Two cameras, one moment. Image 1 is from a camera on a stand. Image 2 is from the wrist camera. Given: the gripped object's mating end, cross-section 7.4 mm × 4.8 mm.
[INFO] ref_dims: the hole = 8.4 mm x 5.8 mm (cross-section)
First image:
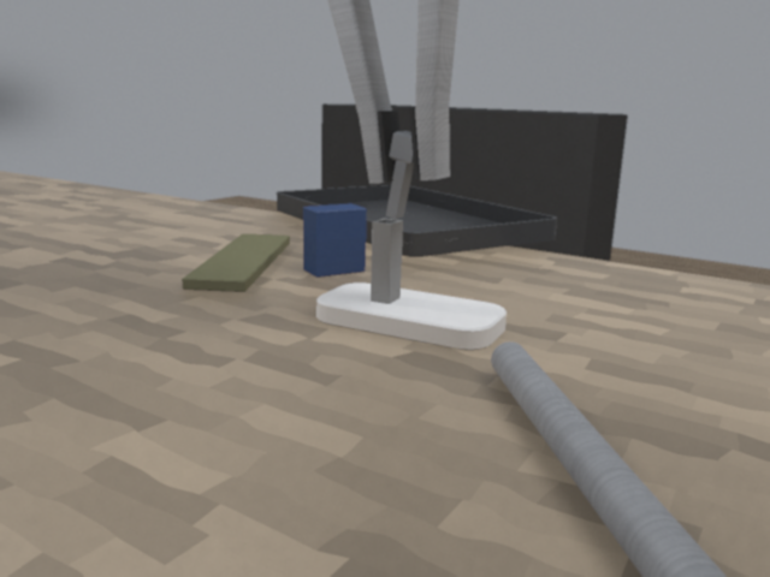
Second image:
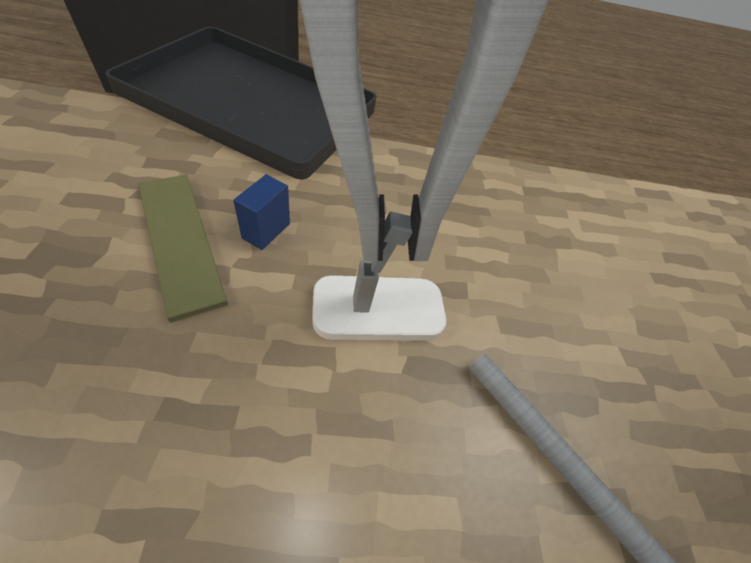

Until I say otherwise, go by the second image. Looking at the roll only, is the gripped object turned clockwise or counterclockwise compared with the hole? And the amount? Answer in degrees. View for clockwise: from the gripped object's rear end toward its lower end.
Clockwise, 3°
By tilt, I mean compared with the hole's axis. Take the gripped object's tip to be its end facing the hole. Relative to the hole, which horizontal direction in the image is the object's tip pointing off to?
Left
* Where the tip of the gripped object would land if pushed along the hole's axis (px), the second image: (375, 269)
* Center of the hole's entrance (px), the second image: (369, 269)
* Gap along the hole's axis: 2 mm
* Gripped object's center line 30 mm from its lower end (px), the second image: (397, 228)
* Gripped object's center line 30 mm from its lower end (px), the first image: (408, 147)
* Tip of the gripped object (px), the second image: (375, 266)
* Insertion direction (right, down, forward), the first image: [-0.03, 0.96, 0.27]
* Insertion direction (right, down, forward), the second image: [-0.14, 0.56, 0.81]
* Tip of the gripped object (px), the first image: (394, 216)
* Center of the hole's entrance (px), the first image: (387, 221)
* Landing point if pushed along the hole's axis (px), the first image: (394, 221)
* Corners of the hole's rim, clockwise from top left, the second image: (363, 262), (374, 263), (375, 276), (364, 275)
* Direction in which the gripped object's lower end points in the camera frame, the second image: [-0.31, 0.55, 0.78]
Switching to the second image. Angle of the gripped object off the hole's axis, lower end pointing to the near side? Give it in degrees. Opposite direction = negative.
+2
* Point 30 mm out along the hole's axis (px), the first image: (389, 151)
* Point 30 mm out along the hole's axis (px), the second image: (378, 231)
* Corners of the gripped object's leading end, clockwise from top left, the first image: (385, 215), (394, 213), (403, 216), (395, 219)
